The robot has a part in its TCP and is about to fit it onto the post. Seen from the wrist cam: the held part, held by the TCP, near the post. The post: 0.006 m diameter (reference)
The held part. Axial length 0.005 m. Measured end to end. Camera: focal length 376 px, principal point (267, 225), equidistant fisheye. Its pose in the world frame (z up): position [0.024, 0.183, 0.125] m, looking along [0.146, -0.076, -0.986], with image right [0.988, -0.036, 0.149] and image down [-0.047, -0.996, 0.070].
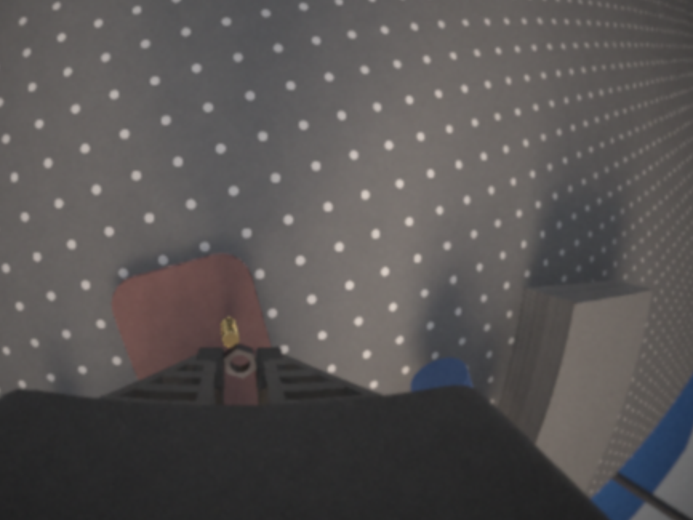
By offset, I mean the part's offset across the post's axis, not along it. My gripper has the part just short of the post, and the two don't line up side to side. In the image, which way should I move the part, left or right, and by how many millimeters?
Left, 1.9 mm
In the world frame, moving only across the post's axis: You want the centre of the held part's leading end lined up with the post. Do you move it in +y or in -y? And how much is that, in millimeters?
+y, 3.5 mm
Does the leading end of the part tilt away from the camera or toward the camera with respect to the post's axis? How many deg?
Can't tell exactly from this view: somewhere between 22° toward and 7° away. I'd look again from closer, or from another side.
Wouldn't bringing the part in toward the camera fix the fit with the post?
Yes
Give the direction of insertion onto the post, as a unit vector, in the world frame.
[0.00, 0.00, -1.00]
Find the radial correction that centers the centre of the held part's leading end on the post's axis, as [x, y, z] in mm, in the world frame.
[-2.3, 3.5, 0.0]
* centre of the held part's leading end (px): (239, 356)
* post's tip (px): (231, 340)
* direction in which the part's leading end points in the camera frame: [-0.07, -0.15, 0.99]
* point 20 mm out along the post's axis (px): (235, 364)
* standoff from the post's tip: 7.0 mm
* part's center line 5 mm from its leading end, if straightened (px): (241, 362)
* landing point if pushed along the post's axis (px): (238, 348)
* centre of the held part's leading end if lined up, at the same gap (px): (232, 347)
